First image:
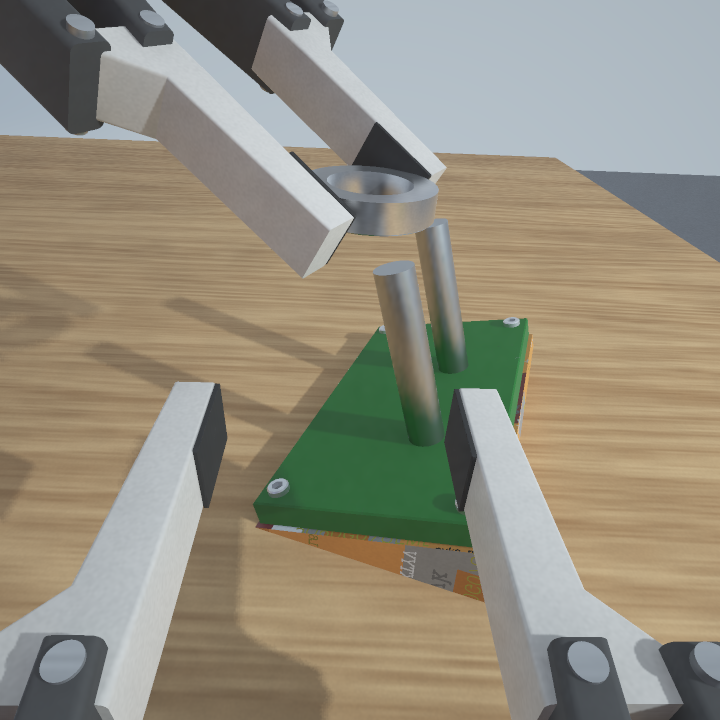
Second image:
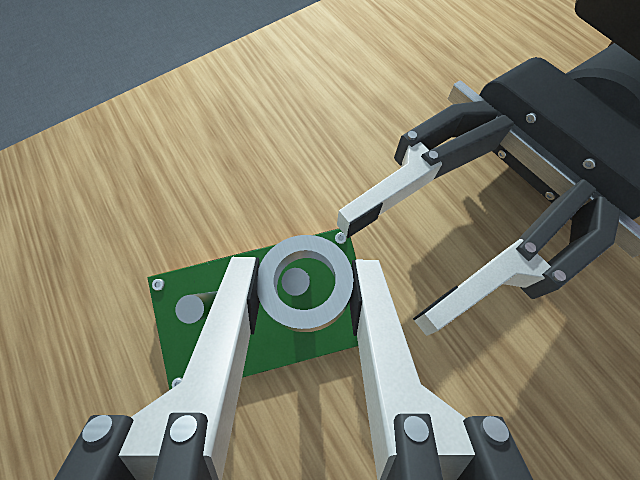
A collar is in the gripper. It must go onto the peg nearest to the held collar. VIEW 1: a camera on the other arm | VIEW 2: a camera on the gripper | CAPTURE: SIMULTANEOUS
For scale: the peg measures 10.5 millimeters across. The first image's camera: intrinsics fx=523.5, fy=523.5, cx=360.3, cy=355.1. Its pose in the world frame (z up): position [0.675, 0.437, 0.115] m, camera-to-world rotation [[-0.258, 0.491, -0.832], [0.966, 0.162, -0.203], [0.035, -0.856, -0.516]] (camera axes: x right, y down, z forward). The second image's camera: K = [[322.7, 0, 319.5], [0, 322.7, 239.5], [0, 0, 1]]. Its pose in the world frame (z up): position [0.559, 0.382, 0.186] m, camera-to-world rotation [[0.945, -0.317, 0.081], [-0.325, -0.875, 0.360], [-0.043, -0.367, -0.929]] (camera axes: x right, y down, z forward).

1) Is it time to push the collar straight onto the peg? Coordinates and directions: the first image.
Not yet. Tilt the collar's tail end 16.4° to the left and 7.3° further from the camera, pivoting on its leading end. Move the collar 3 mm to the right. Then guide it straight on.
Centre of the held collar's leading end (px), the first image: [367, 213]
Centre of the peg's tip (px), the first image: [393, 267]
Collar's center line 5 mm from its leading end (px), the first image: [369, 191]
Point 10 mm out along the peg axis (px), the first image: [385, 227]
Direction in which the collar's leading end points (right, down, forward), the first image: [-0.07, 0.84, 0.54]
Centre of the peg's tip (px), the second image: [295, 281]
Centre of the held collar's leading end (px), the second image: [306, 285]
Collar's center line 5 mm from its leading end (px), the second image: [305, 280]
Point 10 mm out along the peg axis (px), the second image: [294, 281]
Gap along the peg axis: 15 mm
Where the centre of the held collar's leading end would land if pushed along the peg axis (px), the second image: [307, 284]
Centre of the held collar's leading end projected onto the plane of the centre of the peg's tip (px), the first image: [380, 274]

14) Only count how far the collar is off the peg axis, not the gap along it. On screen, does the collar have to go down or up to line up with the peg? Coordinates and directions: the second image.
Up

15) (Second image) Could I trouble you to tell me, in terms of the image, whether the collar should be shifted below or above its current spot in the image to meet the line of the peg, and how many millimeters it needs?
Above, 1 mm

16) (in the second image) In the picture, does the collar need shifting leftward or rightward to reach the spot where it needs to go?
It needs shifting leftward.

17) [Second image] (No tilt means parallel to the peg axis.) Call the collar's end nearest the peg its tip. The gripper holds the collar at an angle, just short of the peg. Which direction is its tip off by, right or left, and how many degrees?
Right, 3.6 degrees

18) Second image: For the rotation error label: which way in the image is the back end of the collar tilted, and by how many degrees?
Left, 3.6°
